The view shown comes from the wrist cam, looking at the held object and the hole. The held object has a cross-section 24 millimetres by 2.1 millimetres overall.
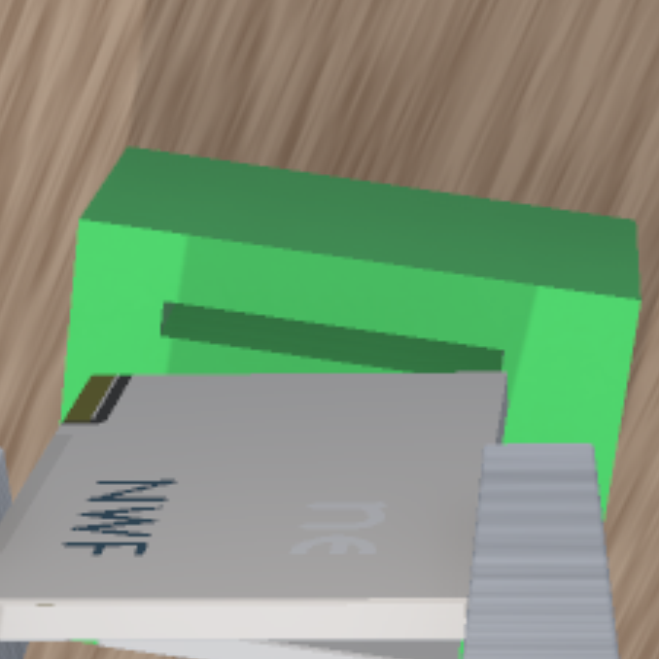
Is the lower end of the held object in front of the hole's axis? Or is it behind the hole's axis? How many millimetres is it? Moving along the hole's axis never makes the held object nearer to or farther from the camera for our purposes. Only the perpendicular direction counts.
in front, 9.4 mm
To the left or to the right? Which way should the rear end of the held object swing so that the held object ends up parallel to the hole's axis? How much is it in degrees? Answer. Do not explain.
right, 1 degree
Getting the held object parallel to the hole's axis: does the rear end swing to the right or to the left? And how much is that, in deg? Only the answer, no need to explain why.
right, 1 degree
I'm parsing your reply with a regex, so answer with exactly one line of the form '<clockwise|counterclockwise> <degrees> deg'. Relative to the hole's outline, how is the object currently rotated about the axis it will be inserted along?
counterclockwise 10 deg
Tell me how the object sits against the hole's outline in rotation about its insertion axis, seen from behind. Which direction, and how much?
Counterclockwise, 10 degrees
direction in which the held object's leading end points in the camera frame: [0.05, -0.32, 0.95]
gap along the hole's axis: 35.9 mm
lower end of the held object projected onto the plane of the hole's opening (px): [352, 218]
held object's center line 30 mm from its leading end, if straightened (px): [233, 605]
